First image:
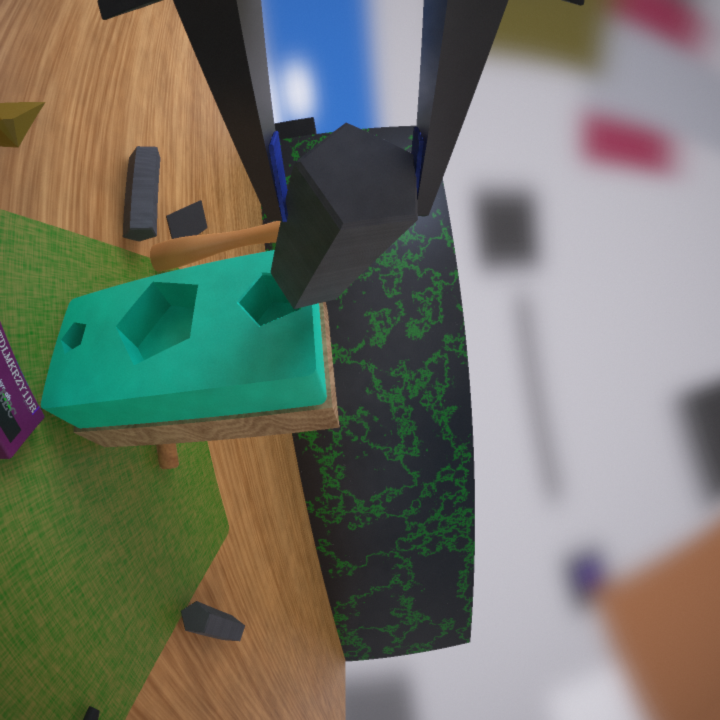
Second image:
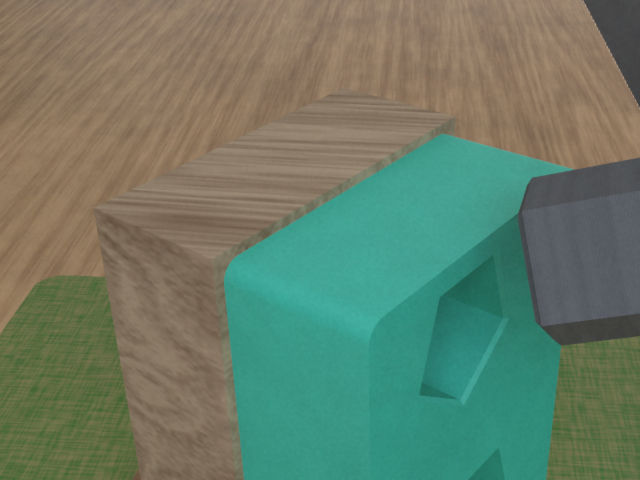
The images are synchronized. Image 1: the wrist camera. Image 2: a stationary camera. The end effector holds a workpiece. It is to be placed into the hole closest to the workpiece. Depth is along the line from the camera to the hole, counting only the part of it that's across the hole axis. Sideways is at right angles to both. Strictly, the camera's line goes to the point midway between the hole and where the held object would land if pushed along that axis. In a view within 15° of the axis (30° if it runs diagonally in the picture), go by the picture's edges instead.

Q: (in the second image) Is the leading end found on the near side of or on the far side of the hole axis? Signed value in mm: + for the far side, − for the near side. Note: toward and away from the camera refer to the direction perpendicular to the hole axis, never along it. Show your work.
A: The second image: leading end at (536, 264), hole at (467, 335)
The first image: leading end at (307, 276), hole at (270, 296)
Let g be the gap along the axis, d the offset away from the second image's camera, and s the offset downward in the second image
s ≈ -18.9 mm
In the second image it looks 7.4 mm out along the axis: 0.91 g + 0.41 d + 0.02 s = 7.4
In the first image it looks 20.2 mm across the axis (right is positive): -0.82 d - 0.58 s = 20.2
Solving: g = 13.6 mm, d = -11.3 mm
So: -11.3

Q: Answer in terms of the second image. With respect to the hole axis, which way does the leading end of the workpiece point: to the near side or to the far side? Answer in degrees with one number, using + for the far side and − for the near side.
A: -11

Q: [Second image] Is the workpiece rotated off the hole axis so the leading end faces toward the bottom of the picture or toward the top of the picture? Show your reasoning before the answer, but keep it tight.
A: Leading end at (536, 264)
10 mm back along its center line: (587, 256)
If it were straight, that would be at (583, 280)
The difference has a component of 24.6 px toward the top of the picture
At about 5.14 px/mm, that's 24.6 / 5.14 = 4.8 mm
Its rear end leans asin(4.8 / 10) = 29° that way, so its leading end points toward the bottom of the picture
So: down

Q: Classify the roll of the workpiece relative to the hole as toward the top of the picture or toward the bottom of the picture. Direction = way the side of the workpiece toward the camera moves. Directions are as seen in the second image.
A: up

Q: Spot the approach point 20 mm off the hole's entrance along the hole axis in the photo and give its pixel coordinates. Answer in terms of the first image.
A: (261, 271)

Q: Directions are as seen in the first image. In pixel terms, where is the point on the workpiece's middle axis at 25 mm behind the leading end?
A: (316, 259)

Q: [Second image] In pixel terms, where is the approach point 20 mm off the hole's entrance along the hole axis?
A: (550, 369)

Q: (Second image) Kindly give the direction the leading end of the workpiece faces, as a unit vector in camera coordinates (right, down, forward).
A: [-0.92, 0.16, 0.36]

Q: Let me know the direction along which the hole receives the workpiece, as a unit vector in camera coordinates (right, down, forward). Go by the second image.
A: [-0.77, -0.30, 0.57]

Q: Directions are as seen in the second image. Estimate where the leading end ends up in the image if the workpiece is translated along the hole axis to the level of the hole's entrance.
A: (477, 243)

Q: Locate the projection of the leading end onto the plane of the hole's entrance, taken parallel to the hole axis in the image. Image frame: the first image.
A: (311, 293)
